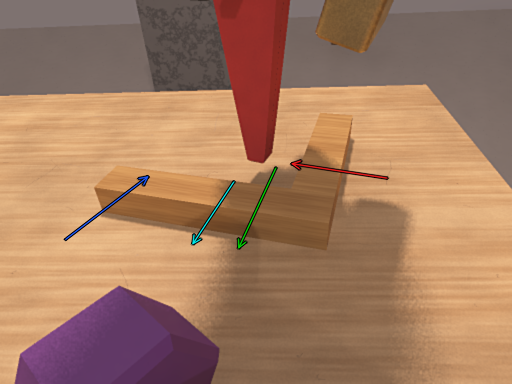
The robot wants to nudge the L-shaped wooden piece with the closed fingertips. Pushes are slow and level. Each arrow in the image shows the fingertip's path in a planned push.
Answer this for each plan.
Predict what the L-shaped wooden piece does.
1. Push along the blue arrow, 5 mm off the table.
It slides, and turns clockwise by about 20° (seen from above).
